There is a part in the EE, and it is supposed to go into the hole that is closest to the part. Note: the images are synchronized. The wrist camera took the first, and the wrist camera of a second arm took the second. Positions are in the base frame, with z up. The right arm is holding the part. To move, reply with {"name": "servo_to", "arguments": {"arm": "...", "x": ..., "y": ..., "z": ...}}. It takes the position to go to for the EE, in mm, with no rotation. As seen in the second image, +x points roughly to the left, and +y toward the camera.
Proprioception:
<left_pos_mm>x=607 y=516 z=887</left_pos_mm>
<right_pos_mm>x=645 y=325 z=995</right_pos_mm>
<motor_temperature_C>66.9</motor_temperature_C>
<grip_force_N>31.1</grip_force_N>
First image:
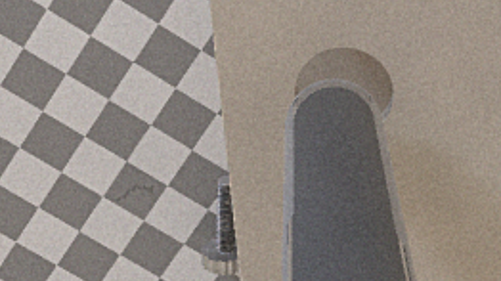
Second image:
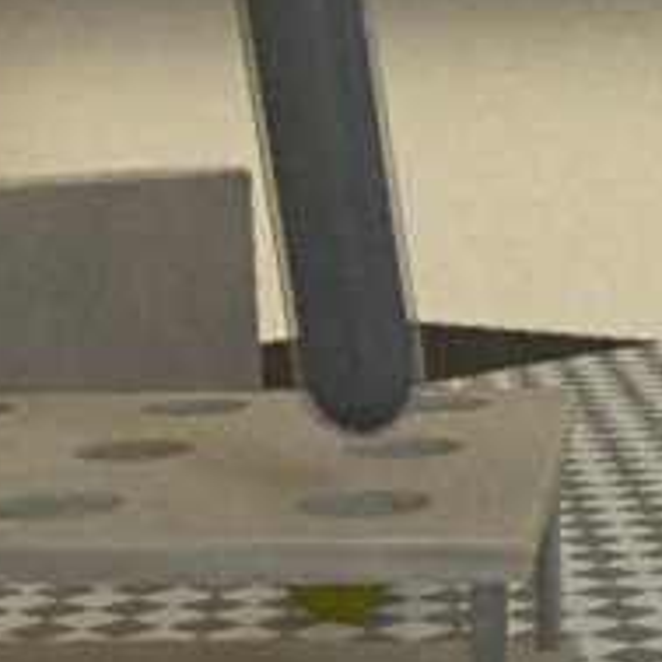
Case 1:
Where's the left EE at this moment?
x=607 y=516 z=887
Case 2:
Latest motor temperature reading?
66.9 C
